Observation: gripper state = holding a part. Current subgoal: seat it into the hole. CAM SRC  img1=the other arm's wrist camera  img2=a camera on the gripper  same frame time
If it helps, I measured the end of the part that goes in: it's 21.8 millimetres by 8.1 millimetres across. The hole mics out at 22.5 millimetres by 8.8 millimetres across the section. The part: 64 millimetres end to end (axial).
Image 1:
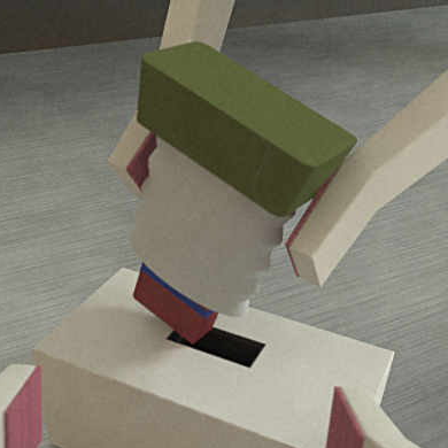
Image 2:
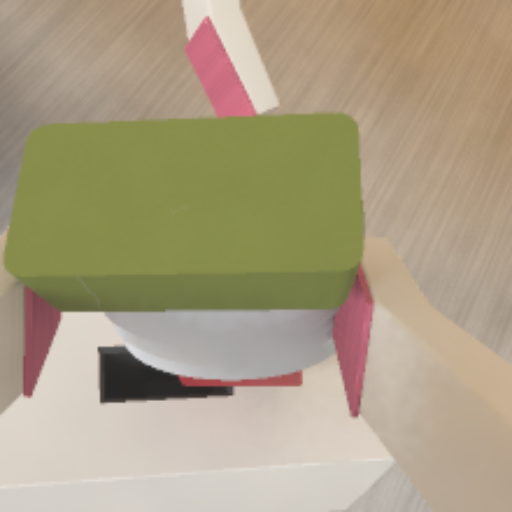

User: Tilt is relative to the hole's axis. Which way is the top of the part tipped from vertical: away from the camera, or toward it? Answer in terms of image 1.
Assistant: toward
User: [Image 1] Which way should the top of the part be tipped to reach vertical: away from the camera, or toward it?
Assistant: away
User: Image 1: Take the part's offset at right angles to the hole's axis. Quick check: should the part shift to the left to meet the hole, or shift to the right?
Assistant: It should shift to the right.
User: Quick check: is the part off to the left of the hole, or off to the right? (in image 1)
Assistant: It's off to the left.
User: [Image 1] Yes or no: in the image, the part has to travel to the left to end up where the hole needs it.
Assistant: No
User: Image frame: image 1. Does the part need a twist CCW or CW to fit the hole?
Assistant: It needs a 9° twist CCW.
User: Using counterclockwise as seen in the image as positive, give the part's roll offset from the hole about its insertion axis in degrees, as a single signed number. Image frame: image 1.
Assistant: -9
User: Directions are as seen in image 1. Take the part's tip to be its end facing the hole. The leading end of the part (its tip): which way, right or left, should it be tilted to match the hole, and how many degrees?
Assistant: Right, 15°
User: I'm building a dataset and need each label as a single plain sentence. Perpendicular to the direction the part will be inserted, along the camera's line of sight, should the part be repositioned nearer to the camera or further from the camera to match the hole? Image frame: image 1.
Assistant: It should be repositioned nearer to the camera.
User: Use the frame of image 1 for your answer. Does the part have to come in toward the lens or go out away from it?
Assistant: in
